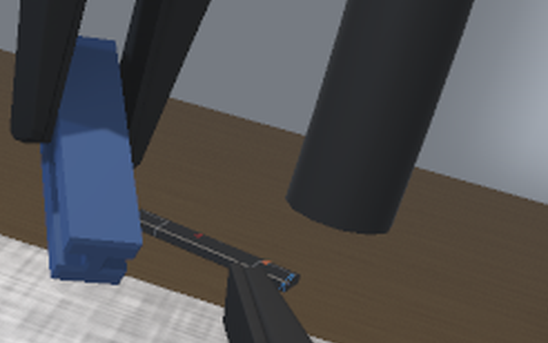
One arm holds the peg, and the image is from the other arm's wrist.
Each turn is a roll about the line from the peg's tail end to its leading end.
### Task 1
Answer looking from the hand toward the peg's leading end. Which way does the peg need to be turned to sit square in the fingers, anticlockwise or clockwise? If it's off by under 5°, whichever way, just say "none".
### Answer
Anticlockwise
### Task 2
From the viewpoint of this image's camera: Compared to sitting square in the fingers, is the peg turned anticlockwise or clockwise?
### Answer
Anticlockwise
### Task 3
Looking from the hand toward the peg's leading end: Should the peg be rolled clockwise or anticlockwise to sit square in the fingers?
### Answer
Anticlockwise
